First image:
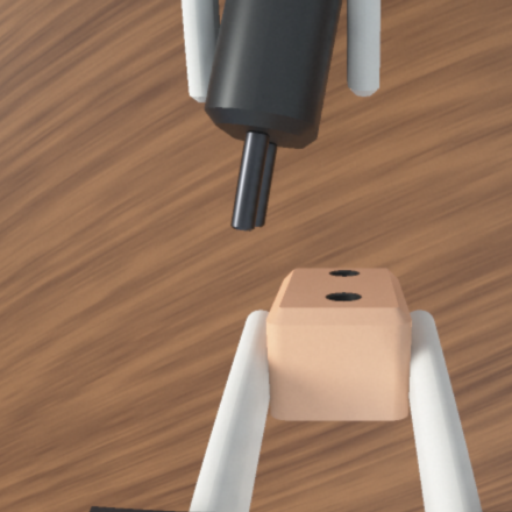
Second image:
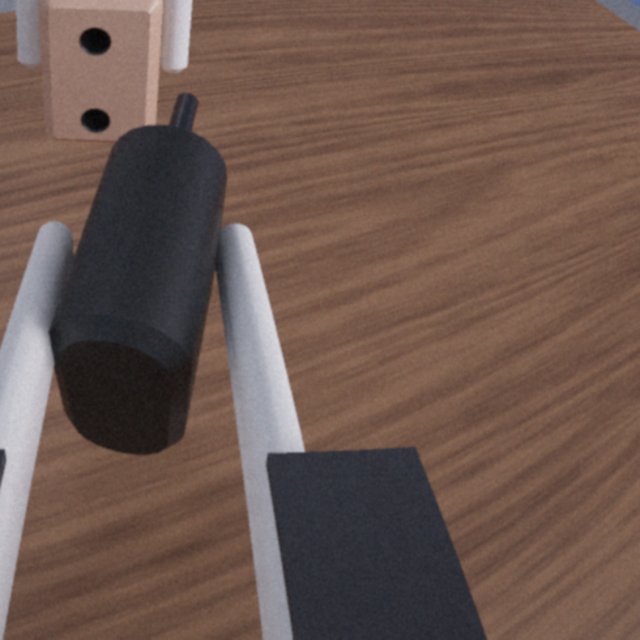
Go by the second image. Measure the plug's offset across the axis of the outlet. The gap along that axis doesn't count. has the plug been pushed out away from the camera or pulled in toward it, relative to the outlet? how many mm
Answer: pushed out away from the camera, 5 mm
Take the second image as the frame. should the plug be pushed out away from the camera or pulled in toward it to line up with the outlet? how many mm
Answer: pulled in toward the camera, 5 mm
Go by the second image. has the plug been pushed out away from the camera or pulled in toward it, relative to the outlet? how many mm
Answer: pushed out away from the camera, 5 mm
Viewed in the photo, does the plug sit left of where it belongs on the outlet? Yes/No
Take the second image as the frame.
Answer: No
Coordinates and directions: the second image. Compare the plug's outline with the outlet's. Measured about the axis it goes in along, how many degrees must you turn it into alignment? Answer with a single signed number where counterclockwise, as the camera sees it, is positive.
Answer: -2 degrees
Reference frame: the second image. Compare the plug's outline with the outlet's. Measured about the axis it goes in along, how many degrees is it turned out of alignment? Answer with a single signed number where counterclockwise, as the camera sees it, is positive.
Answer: +2 degrees
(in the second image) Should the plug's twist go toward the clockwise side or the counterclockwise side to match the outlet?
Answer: clockwise
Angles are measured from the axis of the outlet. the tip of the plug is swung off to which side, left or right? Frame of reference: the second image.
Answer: right
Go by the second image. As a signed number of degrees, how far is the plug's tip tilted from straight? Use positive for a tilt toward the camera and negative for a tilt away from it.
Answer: +7°
